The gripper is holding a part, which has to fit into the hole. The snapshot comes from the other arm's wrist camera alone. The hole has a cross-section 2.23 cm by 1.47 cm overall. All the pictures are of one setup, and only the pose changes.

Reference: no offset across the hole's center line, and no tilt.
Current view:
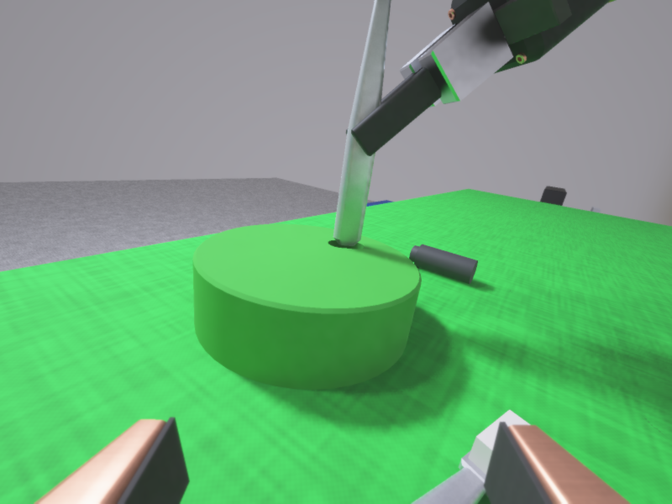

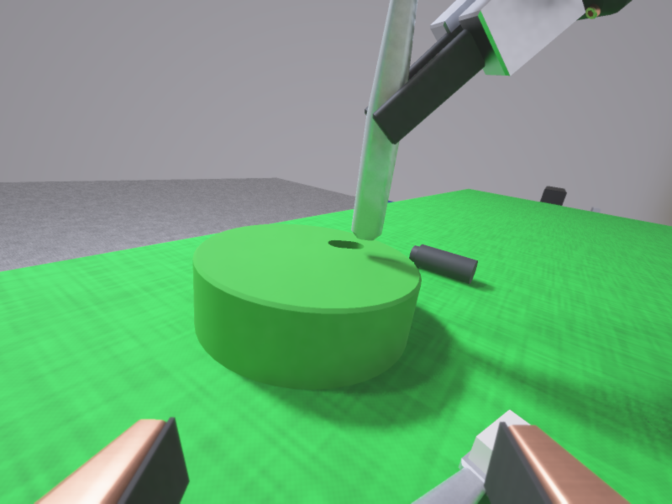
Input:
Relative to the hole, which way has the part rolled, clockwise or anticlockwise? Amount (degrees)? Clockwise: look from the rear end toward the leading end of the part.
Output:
Clockwise, 13 degrees
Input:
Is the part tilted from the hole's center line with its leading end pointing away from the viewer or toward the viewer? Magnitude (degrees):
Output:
Away, 11 degrees
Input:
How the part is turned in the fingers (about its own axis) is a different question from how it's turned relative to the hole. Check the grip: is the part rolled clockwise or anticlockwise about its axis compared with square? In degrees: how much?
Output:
Clockwise, 13 degrees
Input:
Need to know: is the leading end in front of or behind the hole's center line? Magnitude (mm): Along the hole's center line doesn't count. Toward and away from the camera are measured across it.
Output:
In front, 12.4 mm
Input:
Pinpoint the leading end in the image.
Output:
(365, 237)

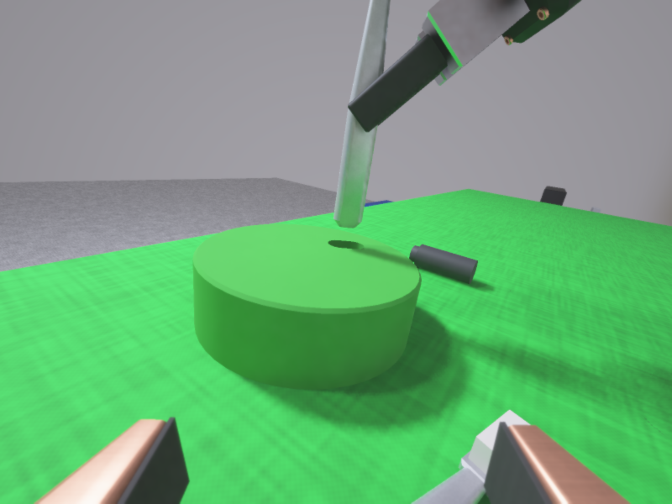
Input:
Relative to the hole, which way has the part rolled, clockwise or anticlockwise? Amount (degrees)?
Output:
0 degrees
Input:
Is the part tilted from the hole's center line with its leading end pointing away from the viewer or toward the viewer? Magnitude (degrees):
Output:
0 degrees
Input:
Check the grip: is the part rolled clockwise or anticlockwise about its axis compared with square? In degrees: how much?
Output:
Anticlockwise, 14 degrees
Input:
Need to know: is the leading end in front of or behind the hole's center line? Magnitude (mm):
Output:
In front, 1.5 mm
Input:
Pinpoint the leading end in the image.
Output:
(346, 226)

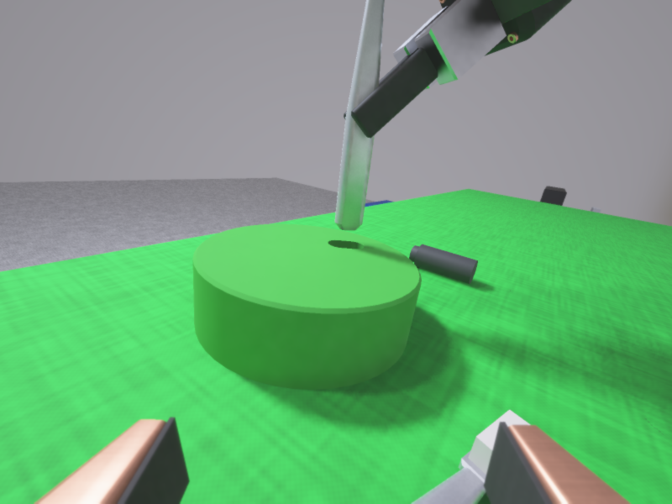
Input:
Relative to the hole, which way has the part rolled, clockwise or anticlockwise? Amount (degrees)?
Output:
Anticlockwise, 4 degrees
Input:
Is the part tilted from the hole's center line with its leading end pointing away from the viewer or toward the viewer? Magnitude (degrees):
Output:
Toward, 1 degree
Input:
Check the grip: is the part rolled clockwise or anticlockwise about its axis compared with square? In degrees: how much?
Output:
0 degrees
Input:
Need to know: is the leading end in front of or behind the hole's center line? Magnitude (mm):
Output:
Behind, 2.2 mm
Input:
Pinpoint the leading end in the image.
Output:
(347, 229)

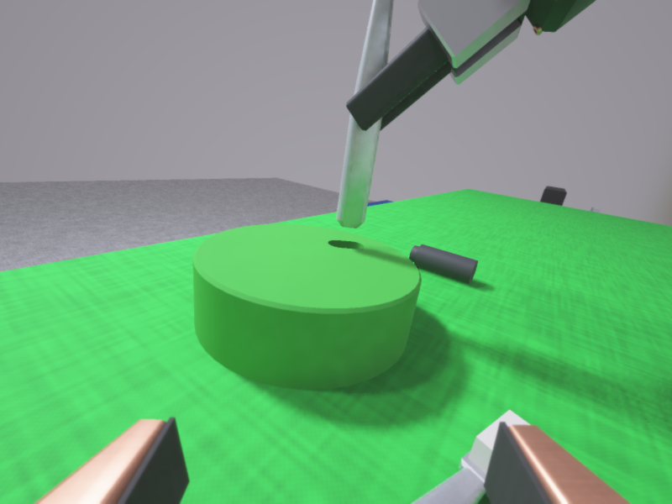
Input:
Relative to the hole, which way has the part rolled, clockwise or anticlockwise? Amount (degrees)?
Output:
0 degrees
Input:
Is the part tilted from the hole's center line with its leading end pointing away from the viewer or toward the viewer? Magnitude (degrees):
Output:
0 degrees
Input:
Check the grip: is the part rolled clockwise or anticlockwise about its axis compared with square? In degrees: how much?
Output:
Anticlockwise, 31 degrees
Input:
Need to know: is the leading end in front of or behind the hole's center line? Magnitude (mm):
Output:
In front, 2.6 mm
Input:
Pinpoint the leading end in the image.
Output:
(349, 226)

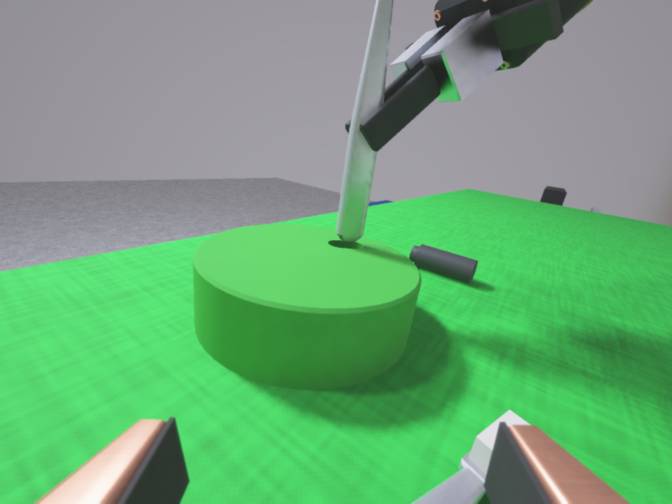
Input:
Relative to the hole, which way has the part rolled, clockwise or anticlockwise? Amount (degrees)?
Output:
0 degrees
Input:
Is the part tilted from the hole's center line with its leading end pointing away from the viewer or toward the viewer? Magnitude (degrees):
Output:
0 degrees
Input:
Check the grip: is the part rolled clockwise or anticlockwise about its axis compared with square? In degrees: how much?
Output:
Clockwise, 15 degrees
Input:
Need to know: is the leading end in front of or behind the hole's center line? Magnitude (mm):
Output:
Behind, 0.2 mm
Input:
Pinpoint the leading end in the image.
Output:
(348, 239)

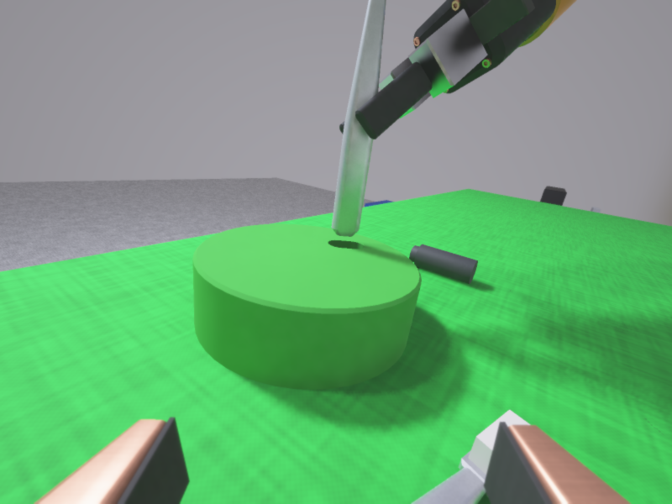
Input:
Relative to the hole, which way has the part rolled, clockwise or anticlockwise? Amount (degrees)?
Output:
0 degrees
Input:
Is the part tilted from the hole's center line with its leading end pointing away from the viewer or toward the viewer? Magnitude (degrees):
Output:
0 degrees
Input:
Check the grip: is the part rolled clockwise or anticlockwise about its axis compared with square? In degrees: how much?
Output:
Clockwise, 13 degrees
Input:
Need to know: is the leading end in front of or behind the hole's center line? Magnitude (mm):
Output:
Behind, 1.7 mm
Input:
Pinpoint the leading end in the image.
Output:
(344, 235)

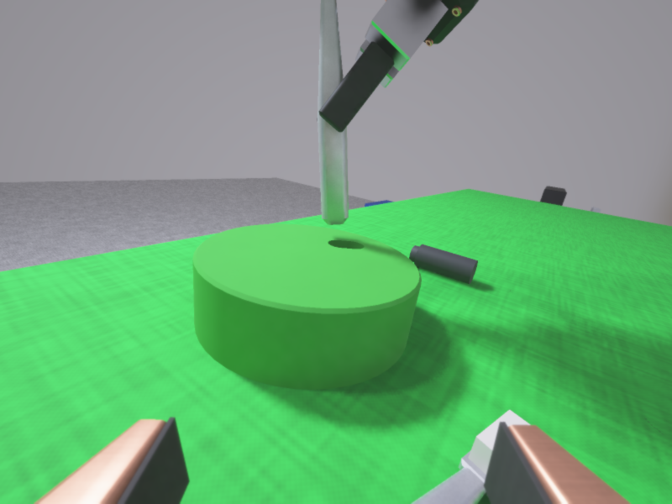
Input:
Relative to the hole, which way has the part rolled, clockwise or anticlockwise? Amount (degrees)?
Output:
Clockwise, 1 degree
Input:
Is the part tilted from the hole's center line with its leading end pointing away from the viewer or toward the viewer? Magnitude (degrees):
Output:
Toward, 4 degrees
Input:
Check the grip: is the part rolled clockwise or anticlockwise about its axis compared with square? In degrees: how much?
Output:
0 degrees
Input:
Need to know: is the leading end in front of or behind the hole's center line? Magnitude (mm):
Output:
Behind, 11.3 mm
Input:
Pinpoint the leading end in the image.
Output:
(335, 223)
